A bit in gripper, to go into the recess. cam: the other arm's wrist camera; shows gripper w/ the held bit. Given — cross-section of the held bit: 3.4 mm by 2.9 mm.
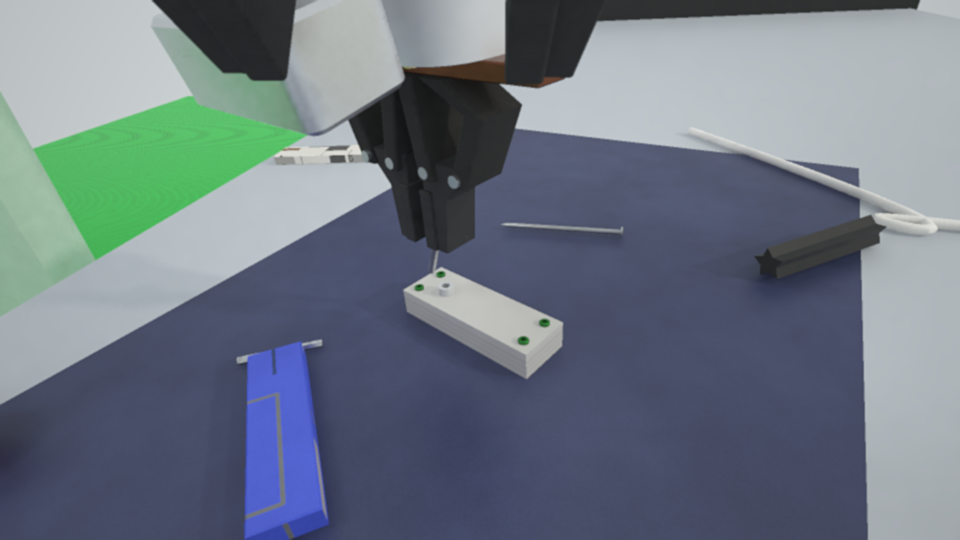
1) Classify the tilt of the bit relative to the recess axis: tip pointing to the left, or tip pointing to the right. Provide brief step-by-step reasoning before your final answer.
Tip at (431, 271)
10 mm back along its center line: (433, 256)
If it were straight, that would be at (428, 252)
The difference has a component of 4.6 px to the right
At about 2.25 px/mm, that's 4.6 / 2.25 = 2.0 mm
Its rear end leans asin(2.0 / 10) = 12° that way, so its tip points to the left
Final answer: Left
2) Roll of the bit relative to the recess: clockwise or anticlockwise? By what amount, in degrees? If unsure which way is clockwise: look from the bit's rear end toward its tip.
Hard to tell from this view: probably between 25 degrees clockwise and 33 degrees anticlockwise. I'd look again from closer, or from another side.
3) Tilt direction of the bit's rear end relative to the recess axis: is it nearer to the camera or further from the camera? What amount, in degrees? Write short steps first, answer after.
Tip at (431, 271)
10 mm back along its center line: (433, 256)
If it were straight, that would be at (428, 252)
The difference has a component of 3.2 px nearer to the camera
At about 1.12 px/mm, that's 3.2 / 1.12 = 2.9 mm
Its rear end leans asin(2.9 / 10) = 17° that way, so its tip points further from the camera
Final answer: Nearer, 17 degrees
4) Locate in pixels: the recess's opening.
(445, 285)
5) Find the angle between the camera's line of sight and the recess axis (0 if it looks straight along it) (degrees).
56 degrees
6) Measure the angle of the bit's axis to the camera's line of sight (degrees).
42 degrees
